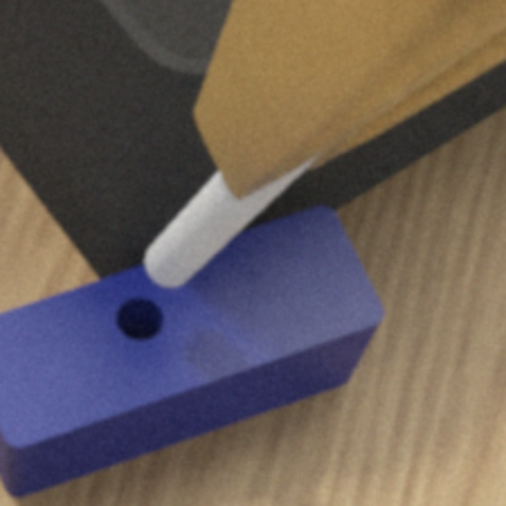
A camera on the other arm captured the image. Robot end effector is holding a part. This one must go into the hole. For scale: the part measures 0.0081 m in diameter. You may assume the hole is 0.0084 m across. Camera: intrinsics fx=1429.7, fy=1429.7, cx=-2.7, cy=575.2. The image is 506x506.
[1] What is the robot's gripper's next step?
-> Tilt the part's top 13° left and 9° farther from the camera, pivoting on its bottom. Shift the part 3.0 mm left and 3.0 mm closer to the camera. Then guide it straight in.
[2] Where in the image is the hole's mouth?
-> (140, 319)
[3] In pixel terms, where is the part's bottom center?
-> (169, 263)
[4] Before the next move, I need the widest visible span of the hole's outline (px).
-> 48
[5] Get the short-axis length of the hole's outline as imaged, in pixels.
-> 43
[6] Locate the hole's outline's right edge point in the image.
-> (163, 323)
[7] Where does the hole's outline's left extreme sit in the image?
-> (116, 314)
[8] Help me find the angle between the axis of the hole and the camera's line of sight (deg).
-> 28
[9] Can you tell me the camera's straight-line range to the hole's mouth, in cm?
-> 25.5 cm
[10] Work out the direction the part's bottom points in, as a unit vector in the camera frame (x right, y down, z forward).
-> [-0.19, 0.10, 0.98]
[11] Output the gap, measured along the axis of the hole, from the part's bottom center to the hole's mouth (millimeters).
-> 15.3
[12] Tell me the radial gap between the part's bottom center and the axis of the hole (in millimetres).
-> 4.2
